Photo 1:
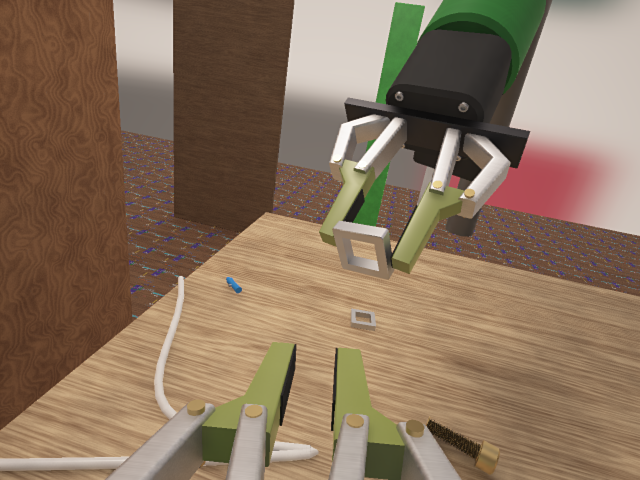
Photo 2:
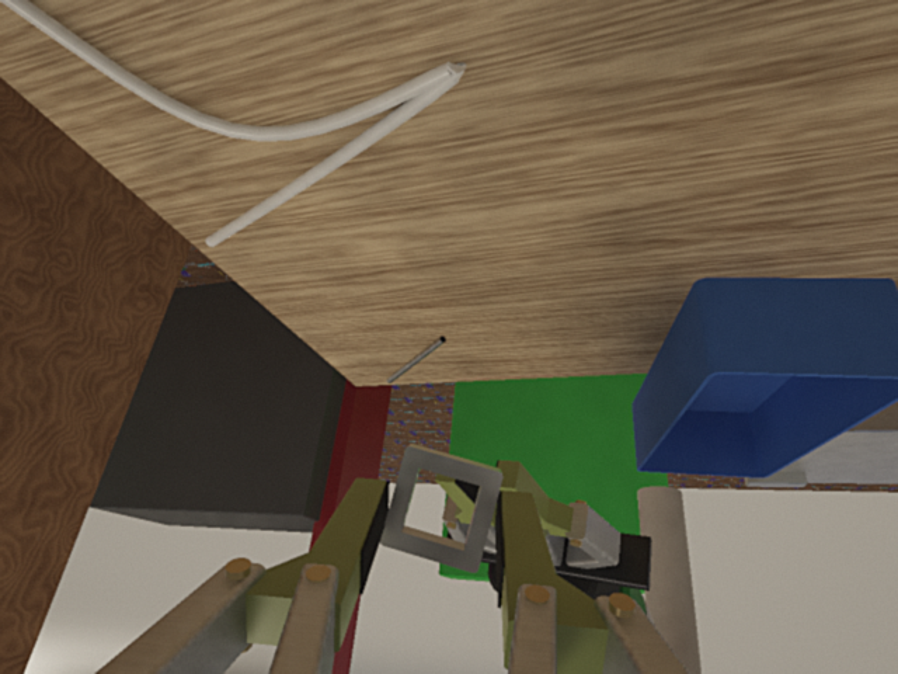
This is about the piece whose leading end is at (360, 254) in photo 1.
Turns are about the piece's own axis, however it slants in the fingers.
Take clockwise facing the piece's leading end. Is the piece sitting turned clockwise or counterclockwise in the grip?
Counterclockwise
